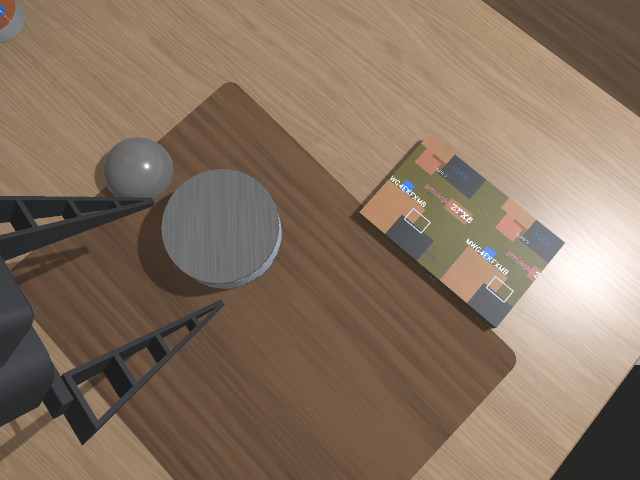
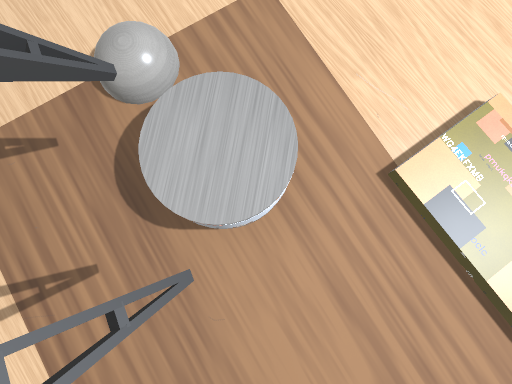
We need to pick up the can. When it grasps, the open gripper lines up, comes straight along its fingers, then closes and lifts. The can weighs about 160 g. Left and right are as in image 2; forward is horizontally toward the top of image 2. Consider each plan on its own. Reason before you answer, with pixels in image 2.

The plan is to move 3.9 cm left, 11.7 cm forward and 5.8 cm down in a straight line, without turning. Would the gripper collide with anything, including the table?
Path of the gripper's tip: (149, 168) to (128, 2)
Height above the table: 8.9 cm to 3.1 cm
Nothing is in the way.
Answer: No

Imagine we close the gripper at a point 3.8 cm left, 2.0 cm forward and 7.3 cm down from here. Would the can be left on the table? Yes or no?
Open fingertips: (107, 111) and (148, 226)
Their height above the table: 1.7 cm
Way in: clear.
Between the pads: nothing. They close 1.3 cm short of it.
Answer: Yes
